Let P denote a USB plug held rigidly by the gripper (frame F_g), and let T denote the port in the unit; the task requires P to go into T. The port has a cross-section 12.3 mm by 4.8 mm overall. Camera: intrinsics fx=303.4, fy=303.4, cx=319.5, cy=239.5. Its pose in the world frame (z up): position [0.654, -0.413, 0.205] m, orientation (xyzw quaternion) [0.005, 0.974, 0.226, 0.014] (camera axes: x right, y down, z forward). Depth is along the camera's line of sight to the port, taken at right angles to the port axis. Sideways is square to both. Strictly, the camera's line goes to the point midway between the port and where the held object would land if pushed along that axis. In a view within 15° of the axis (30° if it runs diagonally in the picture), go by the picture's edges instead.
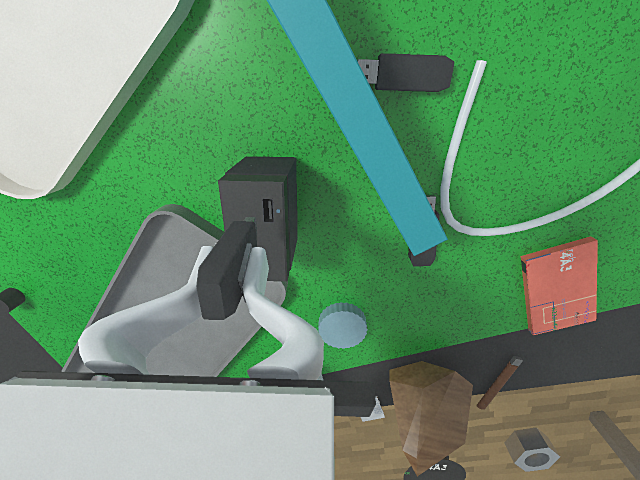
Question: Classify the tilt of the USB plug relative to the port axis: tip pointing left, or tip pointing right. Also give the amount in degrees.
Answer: 0.1° right

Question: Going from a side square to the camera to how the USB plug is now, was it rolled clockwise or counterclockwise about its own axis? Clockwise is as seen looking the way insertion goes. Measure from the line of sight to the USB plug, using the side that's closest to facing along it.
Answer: counterclockwise

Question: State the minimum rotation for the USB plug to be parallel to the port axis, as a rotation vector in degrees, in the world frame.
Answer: [0, 0, 0]

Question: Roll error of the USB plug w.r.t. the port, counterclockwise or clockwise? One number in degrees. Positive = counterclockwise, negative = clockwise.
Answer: 0.0

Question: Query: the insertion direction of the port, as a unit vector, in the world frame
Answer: [0.00, 0.00, -1.00]

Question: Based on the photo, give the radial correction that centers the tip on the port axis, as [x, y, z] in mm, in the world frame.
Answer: [-4.1, -1.7, 0.0]

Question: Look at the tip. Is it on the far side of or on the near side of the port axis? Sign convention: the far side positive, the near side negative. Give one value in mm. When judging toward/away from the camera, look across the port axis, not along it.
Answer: 4

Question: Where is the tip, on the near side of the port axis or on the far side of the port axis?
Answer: far side

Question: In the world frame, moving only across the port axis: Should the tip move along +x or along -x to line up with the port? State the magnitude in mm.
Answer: 4 mm -x
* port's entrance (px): (268,210)
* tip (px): (252,229)
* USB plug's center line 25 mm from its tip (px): (237,255)
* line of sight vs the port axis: 23.4°
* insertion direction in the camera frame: [0.03, -0.44, 0.90]
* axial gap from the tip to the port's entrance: 19 mm
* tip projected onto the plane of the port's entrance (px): (260,213)
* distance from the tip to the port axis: 4 mm
